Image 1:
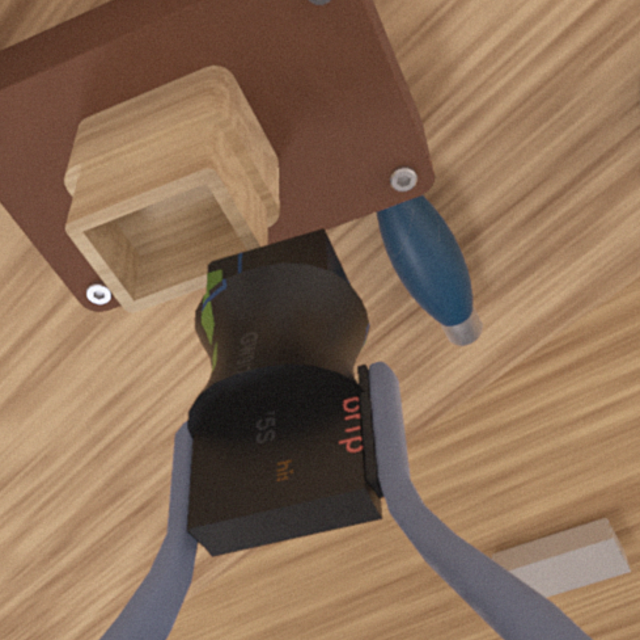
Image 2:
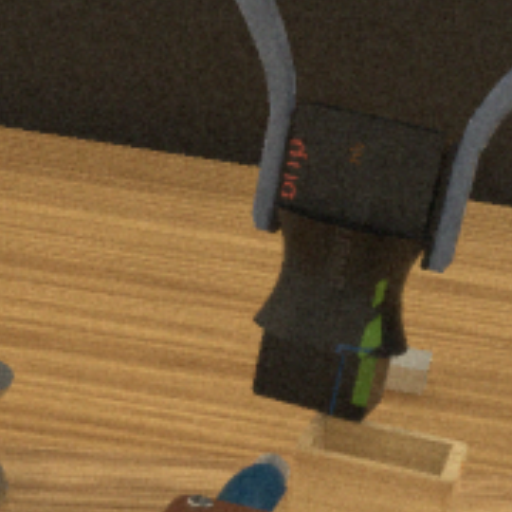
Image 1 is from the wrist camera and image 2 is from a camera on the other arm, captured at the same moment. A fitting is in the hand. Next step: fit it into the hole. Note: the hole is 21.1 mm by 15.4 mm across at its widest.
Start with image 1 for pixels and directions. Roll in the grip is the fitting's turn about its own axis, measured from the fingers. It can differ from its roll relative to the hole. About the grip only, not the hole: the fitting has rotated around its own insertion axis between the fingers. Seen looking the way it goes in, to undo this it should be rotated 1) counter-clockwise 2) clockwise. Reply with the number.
1

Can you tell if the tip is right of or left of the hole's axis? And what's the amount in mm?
17.8 mm right

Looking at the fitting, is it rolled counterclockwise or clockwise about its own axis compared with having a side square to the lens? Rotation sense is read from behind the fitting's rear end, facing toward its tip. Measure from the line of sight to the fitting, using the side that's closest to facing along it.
counterclockwise

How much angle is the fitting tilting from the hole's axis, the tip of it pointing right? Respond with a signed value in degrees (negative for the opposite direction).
0

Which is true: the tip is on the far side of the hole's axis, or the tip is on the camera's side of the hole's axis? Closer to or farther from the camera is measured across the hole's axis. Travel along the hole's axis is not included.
far side

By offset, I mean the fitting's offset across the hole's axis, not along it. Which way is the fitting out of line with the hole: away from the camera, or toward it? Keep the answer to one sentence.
It is out of line away from the camera.

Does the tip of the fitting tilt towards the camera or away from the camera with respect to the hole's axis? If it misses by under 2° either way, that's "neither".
towards

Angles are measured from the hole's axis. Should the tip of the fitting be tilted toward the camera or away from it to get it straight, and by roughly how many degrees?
Away from the camera, 5°

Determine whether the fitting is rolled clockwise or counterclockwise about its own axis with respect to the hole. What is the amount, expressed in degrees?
3° clockwise

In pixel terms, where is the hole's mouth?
(168, 244)

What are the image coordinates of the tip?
(281, 273)

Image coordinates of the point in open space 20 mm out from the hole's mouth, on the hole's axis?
(157, 332)

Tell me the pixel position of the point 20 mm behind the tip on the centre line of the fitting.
(283, 369)

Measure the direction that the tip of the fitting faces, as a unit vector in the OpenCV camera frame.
[-0.04, -0.72, 0.69]

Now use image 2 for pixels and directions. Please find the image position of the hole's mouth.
(382, 445)

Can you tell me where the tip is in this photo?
(316, 400)

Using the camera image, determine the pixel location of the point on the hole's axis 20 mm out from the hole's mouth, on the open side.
(406, 324)

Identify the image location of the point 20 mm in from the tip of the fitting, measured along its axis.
(341, 282)

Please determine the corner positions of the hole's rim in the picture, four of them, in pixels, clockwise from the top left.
(329, 416), (453, 444), (440, 476), (309, 446)

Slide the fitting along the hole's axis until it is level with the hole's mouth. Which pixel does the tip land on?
(315, 405)

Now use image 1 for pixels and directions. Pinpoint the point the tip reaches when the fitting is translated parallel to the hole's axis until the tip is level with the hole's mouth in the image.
(281, 269)

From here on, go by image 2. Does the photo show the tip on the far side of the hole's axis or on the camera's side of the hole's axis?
far side

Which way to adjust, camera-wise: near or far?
Near.

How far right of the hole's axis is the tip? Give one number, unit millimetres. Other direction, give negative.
-12.1
